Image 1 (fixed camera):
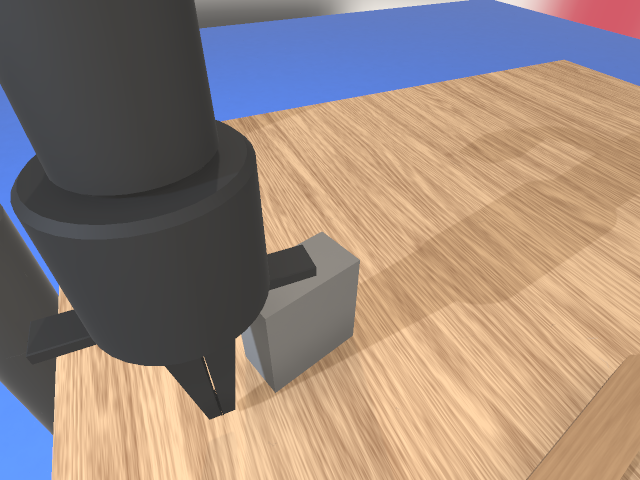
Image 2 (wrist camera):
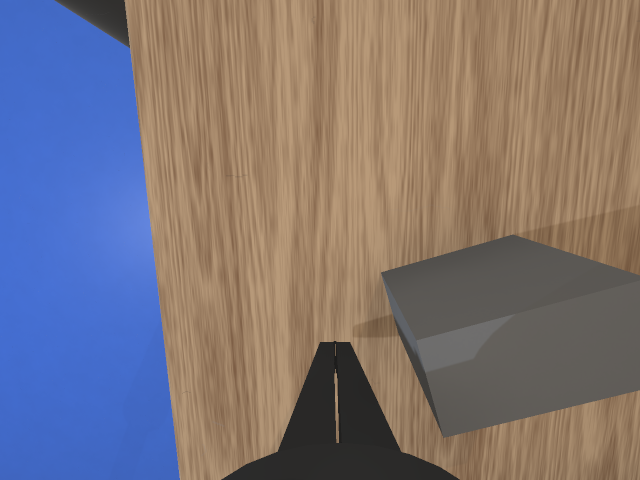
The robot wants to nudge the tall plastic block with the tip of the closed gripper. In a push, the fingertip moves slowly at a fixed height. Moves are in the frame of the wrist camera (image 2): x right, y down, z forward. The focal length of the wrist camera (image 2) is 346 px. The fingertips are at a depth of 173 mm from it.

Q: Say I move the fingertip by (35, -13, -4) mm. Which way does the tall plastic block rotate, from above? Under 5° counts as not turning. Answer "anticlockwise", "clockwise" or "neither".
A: neither

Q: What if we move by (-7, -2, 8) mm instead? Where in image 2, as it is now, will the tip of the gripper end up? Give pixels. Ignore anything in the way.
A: (320, 338)

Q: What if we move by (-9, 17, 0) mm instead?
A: (317, 380)

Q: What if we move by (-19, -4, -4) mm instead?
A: (297, 342)
